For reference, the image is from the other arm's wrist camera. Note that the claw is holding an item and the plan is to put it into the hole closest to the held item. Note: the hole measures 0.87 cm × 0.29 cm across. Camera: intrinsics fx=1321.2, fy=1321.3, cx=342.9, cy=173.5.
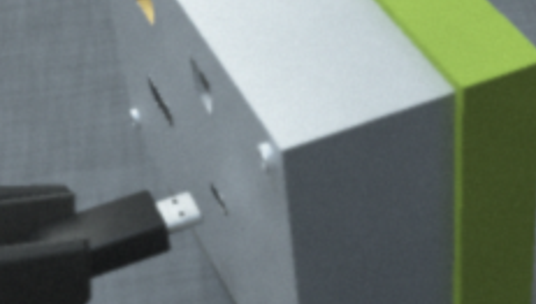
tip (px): (196, 207)
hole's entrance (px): (219, 199)
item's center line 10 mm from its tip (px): (144, 224)
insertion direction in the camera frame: [0.90, -0.31, 0.29]
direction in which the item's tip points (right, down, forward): [0.90, -0.31, 0.29]
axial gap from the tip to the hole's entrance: 5 mm
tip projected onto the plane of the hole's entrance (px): (219, 199)
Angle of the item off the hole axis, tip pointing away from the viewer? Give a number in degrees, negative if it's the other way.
0
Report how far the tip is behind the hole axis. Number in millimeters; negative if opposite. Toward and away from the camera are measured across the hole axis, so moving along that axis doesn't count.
0
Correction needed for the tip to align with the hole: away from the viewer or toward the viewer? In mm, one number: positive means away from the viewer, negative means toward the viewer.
0
